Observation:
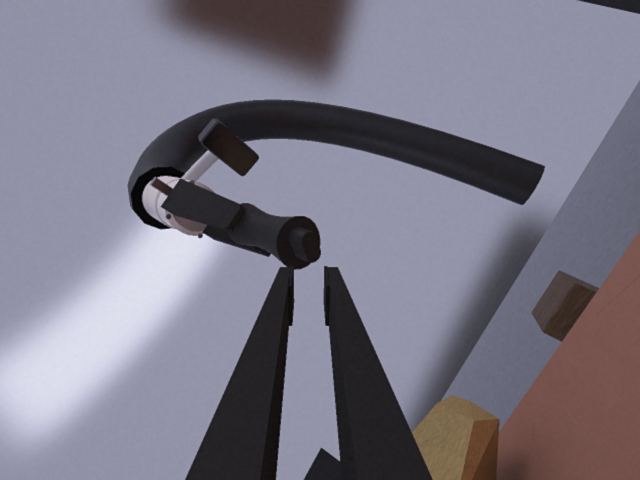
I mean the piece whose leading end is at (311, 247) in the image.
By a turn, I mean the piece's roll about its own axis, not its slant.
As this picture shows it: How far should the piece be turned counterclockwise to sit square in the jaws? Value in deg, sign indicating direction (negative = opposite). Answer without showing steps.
30.4
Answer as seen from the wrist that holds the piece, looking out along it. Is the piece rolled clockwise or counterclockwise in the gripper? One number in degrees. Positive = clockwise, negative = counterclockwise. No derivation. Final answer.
-30.4
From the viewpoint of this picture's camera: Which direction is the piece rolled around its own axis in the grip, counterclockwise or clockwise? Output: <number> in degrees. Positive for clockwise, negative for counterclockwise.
30.4
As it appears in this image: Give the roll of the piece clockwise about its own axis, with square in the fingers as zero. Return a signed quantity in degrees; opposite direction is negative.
30.4
